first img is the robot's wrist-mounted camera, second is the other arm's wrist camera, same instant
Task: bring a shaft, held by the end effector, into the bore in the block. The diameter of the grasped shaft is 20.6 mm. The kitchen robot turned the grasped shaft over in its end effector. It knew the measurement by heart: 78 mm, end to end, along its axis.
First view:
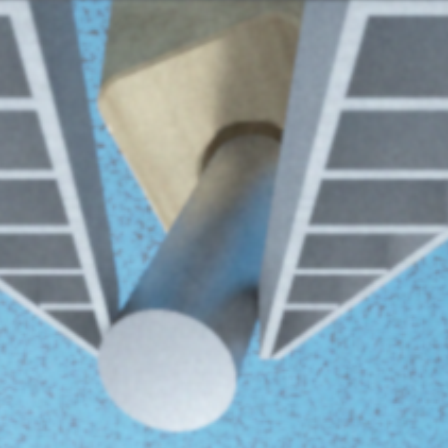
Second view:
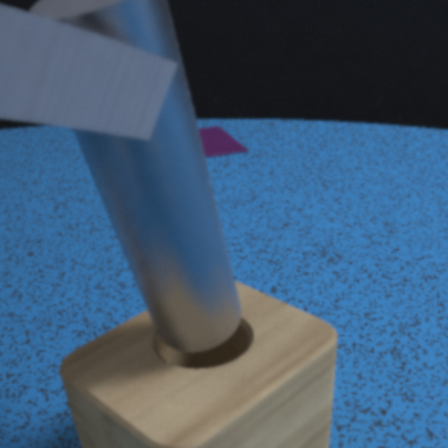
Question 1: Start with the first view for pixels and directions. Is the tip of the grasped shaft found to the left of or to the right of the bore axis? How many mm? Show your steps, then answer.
Leading end at (254,181), bore at (251,168)
Gap along the axis ≈ 5.9 mm
Pushed straight in, it lands at (252,165)
Its miss has a component of 1.4 px to the right
Scale that way ≈ 4.55 px/mm
Offset = 1.4 / 4.55 = 0.3 mm
=> 0.3 mm right
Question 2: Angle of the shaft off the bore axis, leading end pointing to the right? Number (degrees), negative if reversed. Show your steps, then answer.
Leading end at (254,181)
50 mm back along its center line: (206,285)
If it were straight, that would be at (268,342)
The difference has a component of 55.6 px to the left
At about 5.76 px/mm, that's 55.6 / 5.76 = 9.7 mm
Its tail end leans asin(9.7 / 50) = 11° that way, so its leading end points to the right
=> 11
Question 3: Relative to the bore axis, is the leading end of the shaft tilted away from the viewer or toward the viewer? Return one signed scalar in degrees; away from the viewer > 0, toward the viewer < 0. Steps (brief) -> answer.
Leading end at (254,181)
50 mm back along its center line: (206,285)
If it were straight, that would be at (268,342)
The difference has a component of 52.8 px toward the viewer
At about 4.25 px/mm, that's 52.8 / 4.25 = 12.4 mm
Its tail end leans asin(12.4 / 50) = 14° that way, so its leading end points away from the viewer
=> 14
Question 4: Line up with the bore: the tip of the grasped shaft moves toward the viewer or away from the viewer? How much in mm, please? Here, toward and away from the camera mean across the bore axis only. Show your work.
The first view: leading end at (254,181), bore at (251,168)
The second view: leading end at (198,316), bore at (202,336)
Let g be the gap along the axis, d the offset away from the first view's camera, and s the offset to the right in the first view
s ≈ 0.3 mm
In the first view it looks 2.8 mm out along the axis: 0.55 g + 0.83 d = 2.8
In the second view it looks 4.9 mm out along the axis: 0.82 g + 0.23 d + 0.53 s = 4.9
Solving: g = 5.9 mm, d = -0.6 mm
=> 0.6 mm away
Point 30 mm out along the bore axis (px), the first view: (258,253)
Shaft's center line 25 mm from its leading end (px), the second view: (172,239)
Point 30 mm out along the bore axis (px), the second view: (192,221)
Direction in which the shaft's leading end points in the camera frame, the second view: [0.14, 0.58, 0.80]
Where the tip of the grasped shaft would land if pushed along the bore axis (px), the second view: (200,337)
